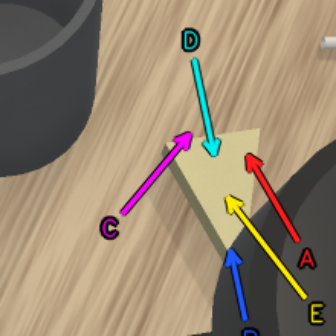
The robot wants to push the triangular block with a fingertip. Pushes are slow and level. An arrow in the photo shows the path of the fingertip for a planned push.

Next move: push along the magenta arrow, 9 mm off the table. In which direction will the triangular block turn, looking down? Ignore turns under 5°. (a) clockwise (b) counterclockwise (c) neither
a
